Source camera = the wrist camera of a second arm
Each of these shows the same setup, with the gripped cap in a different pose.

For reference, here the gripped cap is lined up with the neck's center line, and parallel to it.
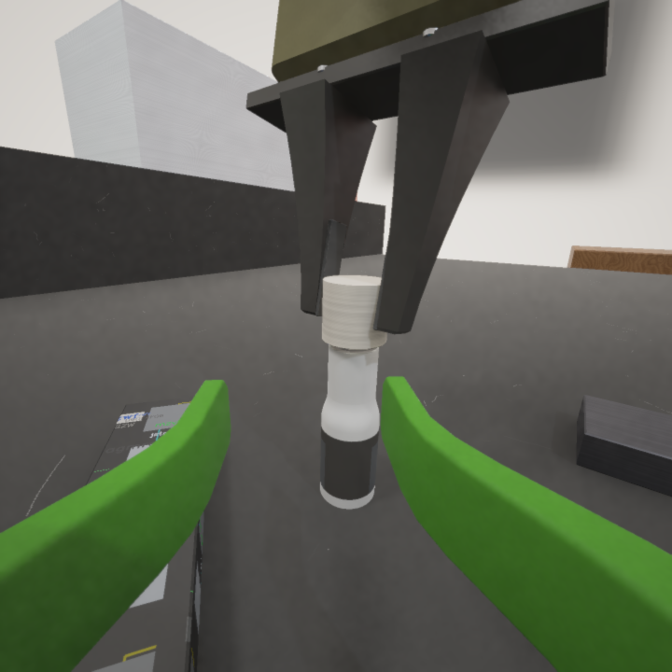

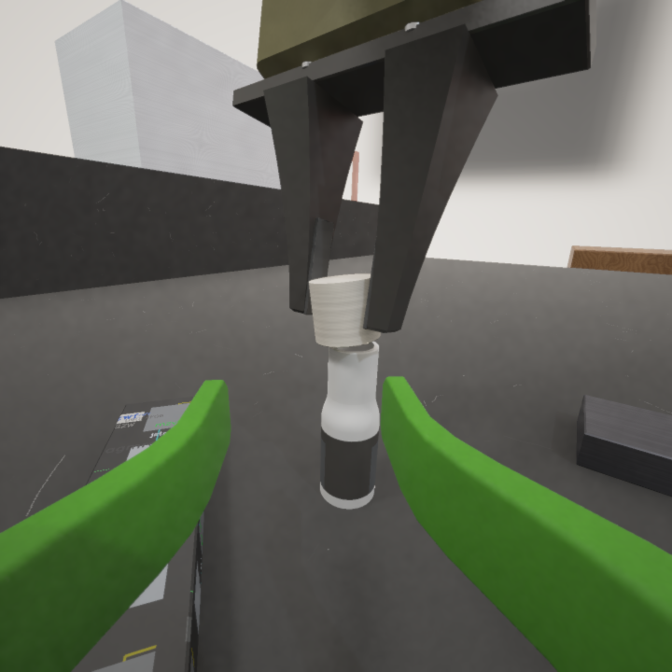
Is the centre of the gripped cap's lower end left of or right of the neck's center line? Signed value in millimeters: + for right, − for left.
-2
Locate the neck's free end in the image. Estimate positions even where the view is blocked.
[353, 344]
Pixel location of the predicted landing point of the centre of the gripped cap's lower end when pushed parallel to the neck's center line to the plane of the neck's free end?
[347, 344]
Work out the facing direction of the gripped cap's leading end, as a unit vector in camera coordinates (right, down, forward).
[0.10, 0.96, 0.24]

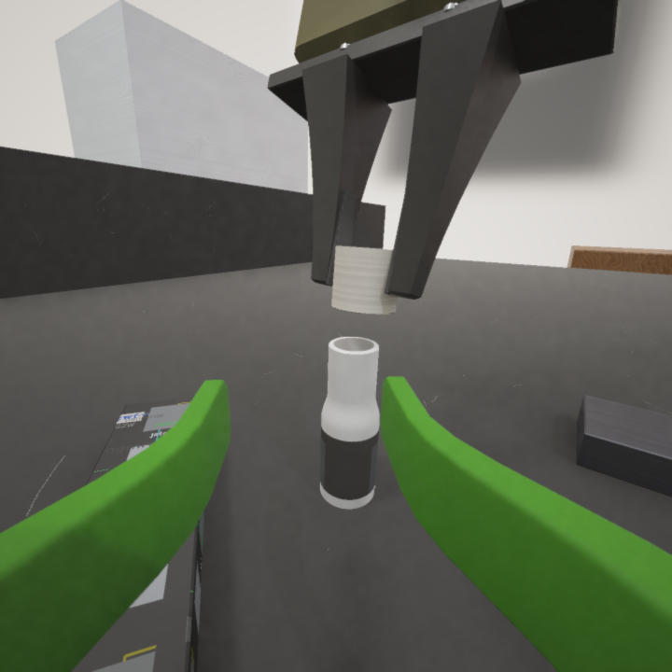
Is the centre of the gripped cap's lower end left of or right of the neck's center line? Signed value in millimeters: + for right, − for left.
3
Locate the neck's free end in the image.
[353, 344]
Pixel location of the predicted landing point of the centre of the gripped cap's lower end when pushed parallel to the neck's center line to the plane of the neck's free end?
[361, 340]
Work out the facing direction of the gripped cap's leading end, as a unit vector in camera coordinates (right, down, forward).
[-0.07, 0.97, 0.22]
